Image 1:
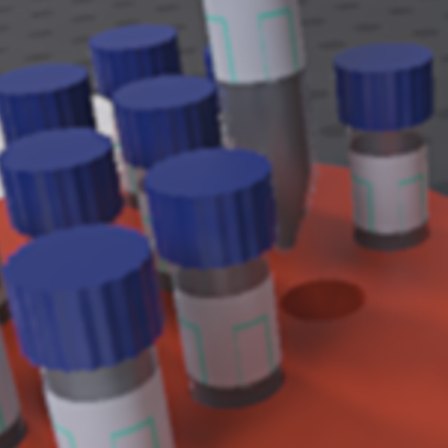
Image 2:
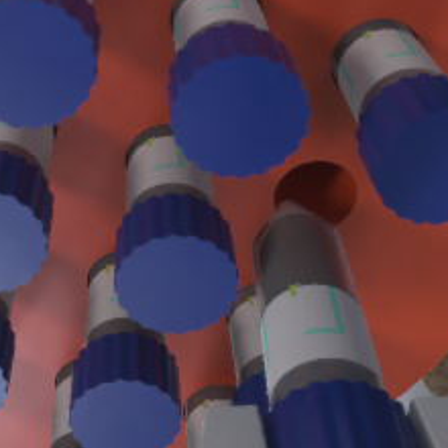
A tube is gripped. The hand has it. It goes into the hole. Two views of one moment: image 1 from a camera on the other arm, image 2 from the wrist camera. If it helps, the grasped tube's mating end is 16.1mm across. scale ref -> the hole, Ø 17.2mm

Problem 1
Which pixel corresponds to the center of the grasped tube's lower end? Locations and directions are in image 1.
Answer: (286,249)
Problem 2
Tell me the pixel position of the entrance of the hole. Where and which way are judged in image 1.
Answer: (322,299)
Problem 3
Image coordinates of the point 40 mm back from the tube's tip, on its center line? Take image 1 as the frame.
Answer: (257,44)
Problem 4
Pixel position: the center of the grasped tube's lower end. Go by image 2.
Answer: (288,209)
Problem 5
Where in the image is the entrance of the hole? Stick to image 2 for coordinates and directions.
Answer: (315,196)
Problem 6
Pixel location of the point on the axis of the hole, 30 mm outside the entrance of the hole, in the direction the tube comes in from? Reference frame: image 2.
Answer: (347,291)
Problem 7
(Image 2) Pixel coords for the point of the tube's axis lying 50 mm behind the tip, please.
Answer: (326,393)
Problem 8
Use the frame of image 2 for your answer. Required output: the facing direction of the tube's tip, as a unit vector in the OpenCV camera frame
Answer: [0.07, -0.43, 0.90]
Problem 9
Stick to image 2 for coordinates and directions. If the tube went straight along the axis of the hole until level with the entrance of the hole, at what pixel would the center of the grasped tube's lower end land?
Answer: (281,184)
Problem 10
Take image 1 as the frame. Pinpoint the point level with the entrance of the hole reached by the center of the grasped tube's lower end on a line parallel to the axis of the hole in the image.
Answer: (291,290)
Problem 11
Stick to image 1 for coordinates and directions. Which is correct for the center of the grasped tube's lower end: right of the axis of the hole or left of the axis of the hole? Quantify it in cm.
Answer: Left, 0.61 cm
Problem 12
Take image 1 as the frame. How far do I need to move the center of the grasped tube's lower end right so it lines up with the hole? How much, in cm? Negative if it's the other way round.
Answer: 0.61
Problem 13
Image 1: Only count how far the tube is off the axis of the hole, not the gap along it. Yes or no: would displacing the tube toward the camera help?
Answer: Yes
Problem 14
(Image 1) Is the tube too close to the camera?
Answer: No.
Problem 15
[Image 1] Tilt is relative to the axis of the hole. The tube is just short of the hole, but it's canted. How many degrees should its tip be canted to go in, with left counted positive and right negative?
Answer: +2°
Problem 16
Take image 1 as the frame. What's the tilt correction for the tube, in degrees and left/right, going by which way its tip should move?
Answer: 2° left
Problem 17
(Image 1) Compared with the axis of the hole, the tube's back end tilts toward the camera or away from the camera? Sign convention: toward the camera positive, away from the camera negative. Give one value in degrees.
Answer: -4
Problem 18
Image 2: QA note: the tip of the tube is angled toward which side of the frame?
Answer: Right
